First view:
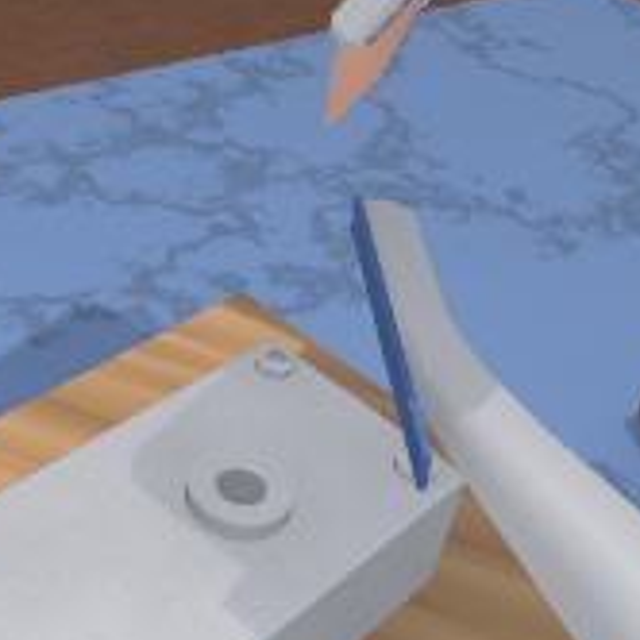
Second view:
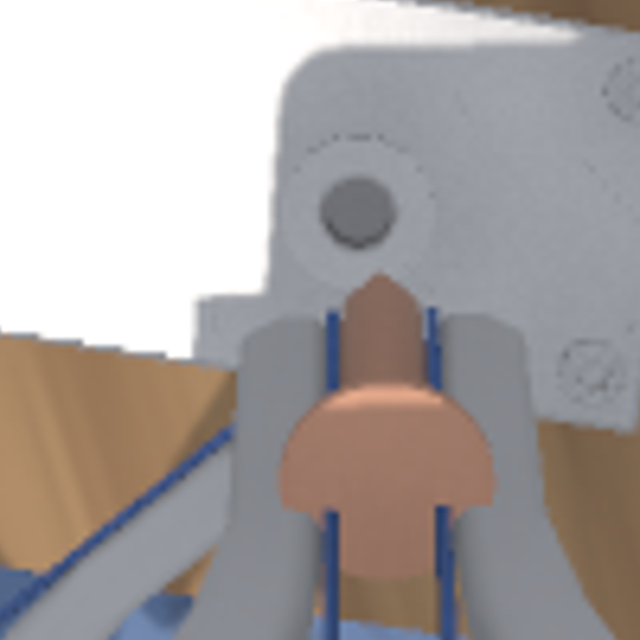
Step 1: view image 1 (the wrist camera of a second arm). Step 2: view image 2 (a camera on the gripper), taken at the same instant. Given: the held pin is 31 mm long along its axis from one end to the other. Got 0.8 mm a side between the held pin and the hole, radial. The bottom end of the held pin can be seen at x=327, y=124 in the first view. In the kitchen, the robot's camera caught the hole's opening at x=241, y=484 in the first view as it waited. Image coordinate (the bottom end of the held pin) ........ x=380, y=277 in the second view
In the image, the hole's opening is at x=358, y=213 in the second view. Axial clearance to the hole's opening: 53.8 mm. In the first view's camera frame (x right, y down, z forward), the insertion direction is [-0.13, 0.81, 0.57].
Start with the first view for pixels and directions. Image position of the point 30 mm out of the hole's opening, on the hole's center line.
x=279, y=305
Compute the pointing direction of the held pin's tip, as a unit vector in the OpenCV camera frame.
[-0.32, 0.69, 0.65]
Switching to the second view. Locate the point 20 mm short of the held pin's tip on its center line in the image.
x=384, y=398
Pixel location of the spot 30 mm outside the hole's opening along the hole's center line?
x=355, y=243
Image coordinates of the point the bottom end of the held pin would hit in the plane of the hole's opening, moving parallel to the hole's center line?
x=378, y=214
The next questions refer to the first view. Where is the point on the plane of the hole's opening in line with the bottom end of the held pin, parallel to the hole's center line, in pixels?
x=250, y=476
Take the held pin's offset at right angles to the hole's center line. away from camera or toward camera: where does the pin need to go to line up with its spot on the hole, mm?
toward camera, 2 mm
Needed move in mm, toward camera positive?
2 mm
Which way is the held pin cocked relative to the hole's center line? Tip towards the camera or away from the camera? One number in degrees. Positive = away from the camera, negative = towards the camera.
6
